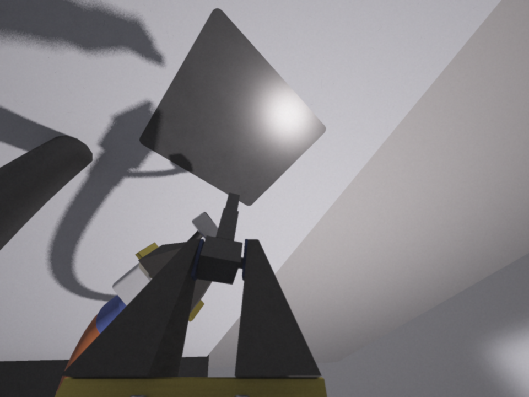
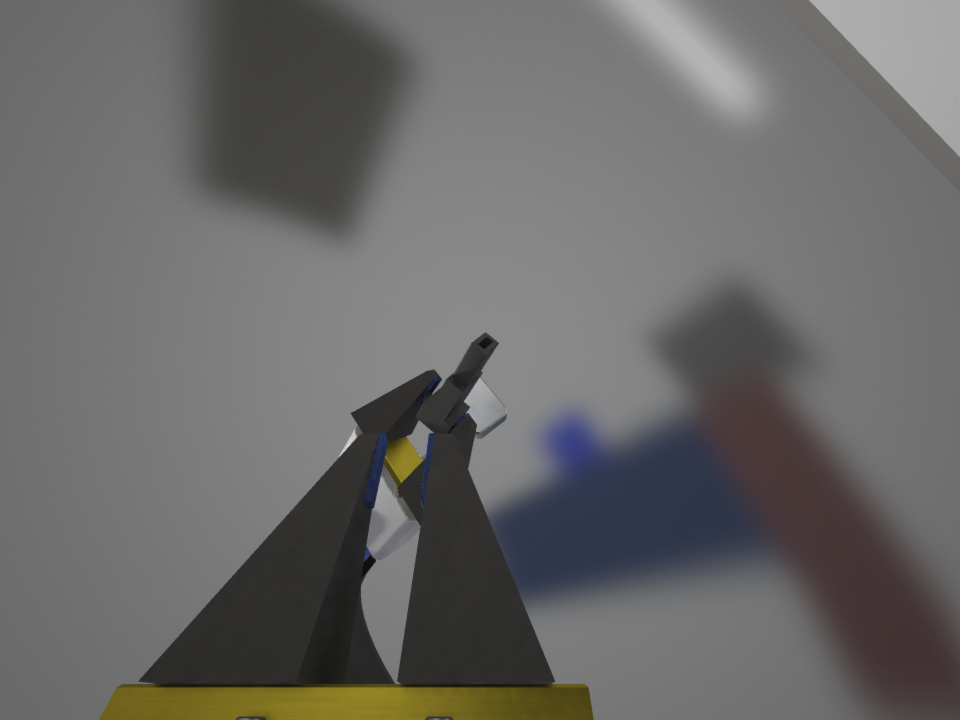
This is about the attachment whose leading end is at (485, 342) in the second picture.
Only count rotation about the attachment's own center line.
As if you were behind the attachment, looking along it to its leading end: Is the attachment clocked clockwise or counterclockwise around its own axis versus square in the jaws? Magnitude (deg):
Clockwise, 16 degrees
